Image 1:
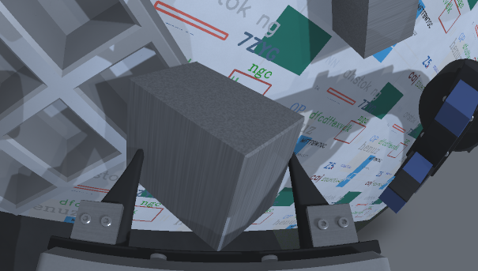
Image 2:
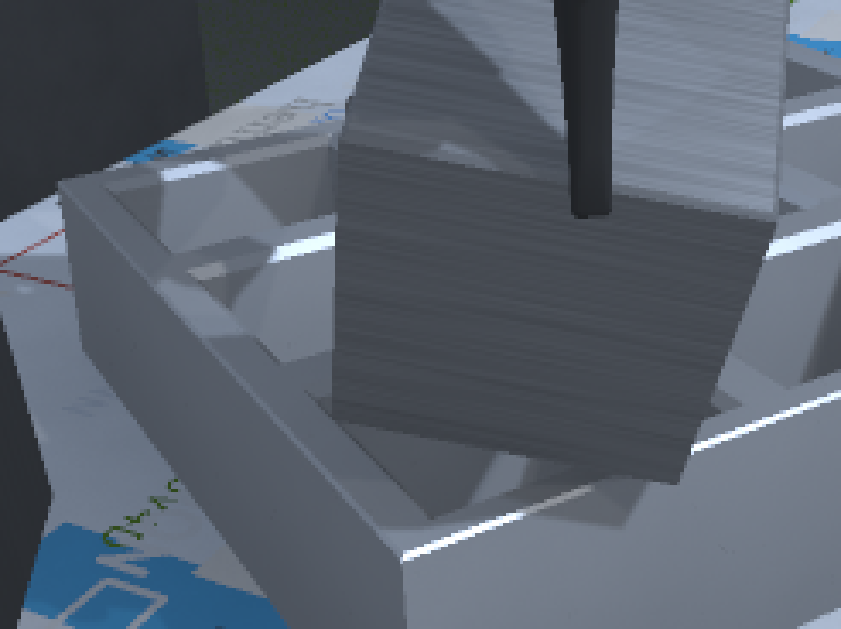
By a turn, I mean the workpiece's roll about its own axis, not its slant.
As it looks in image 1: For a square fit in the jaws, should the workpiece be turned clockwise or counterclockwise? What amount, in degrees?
counterclockwise, 13.1°
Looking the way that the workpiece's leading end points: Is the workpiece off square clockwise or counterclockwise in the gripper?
clockwise
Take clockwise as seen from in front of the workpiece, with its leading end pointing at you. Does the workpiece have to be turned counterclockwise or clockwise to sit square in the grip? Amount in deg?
clockwise, 13.1°
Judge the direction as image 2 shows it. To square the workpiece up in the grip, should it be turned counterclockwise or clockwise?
counterclockwise
